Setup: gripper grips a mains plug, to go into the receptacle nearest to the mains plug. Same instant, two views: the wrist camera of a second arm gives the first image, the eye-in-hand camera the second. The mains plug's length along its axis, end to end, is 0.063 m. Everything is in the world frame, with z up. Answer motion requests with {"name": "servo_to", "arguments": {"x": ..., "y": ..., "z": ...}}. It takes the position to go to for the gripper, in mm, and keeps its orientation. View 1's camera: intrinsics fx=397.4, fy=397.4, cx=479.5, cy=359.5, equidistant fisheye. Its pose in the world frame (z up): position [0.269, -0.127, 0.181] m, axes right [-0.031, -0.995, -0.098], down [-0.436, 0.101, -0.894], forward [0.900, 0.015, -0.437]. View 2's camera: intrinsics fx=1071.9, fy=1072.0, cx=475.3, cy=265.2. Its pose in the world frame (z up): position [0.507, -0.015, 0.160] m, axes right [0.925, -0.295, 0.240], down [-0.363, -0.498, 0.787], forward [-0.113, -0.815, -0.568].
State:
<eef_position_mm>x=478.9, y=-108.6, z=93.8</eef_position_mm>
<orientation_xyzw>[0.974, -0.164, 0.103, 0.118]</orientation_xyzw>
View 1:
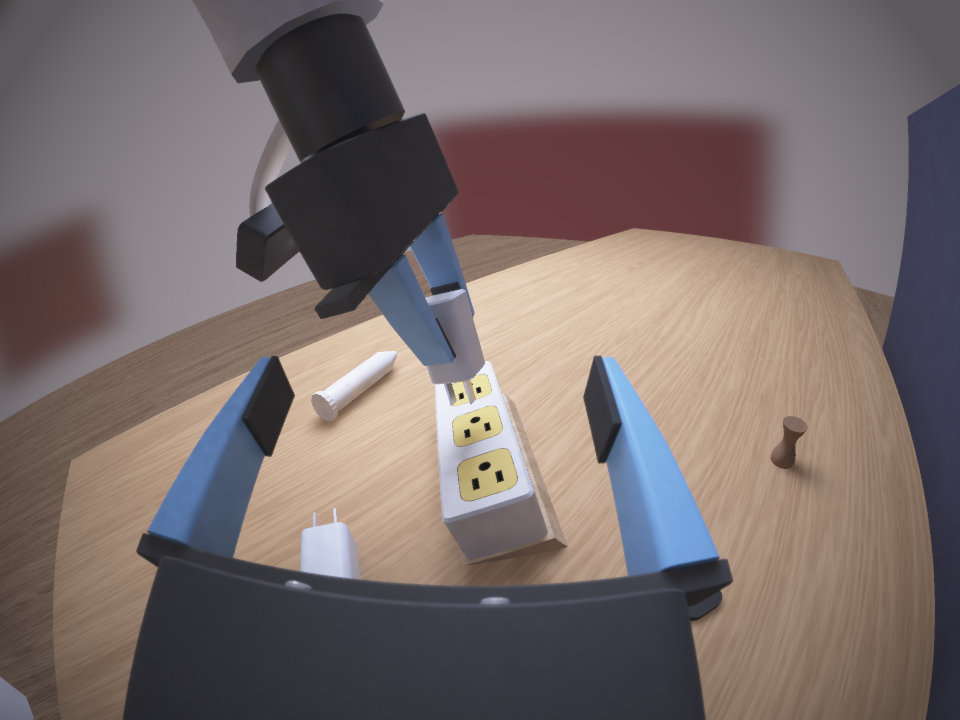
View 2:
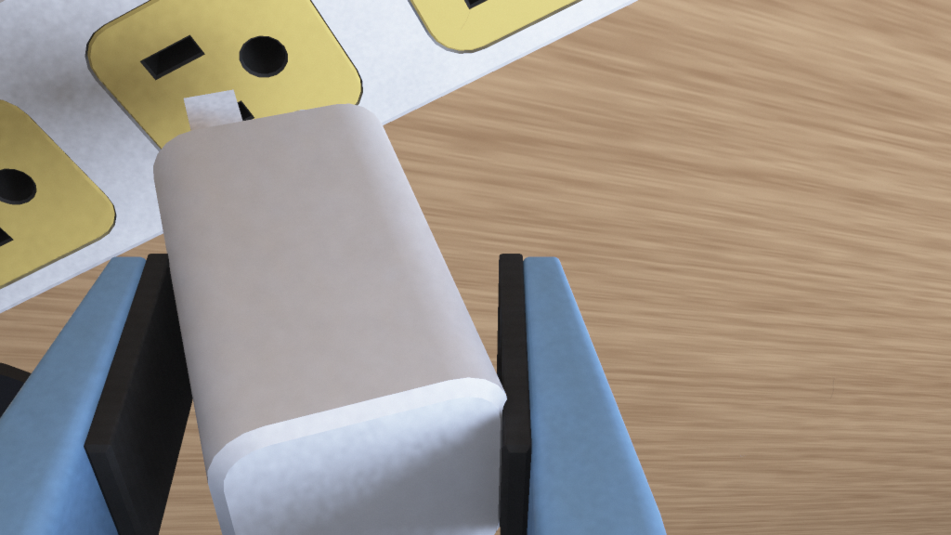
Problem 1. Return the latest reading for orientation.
[0.974, -0.164, 0.103, 0.118]

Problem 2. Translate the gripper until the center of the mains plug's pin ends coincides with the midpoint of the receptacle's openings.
{"name": "servo_to", "arguments": {"x": 474.8, "y": -112.5, "z": 77.1}}
